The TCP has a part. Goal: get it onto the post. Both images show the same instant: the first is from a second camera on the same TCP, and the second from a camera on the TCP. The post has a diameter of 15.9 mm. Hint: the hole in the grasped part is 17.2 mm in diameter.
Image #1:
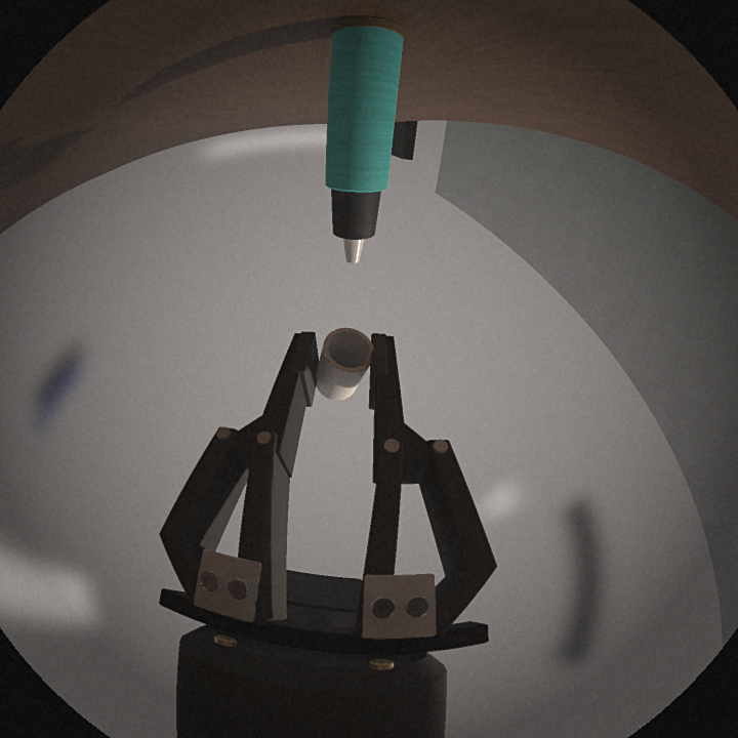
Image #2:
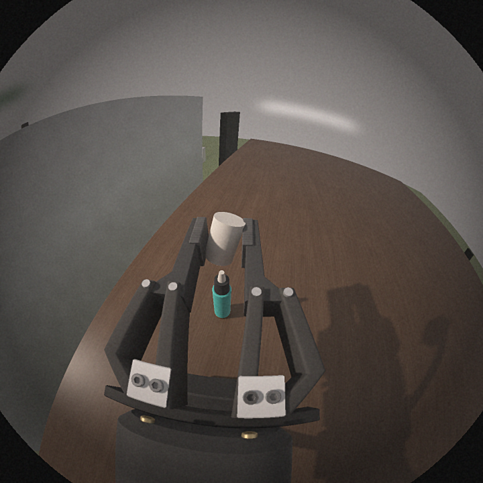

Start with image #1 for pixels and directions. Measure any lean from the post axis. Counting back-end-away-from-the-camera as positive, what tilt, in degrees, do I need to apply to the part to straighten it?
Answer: -14 degrees
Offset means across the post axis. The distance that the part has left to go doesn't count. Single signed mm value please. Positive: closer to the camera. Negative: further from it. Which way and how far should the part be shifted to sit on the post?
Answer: -12
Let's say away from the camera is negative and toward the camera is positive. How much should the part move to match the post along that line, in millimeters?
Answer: -12 mm
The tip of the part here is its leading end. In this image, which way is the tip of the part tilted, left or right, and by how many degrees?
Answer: Right, 12 degrees
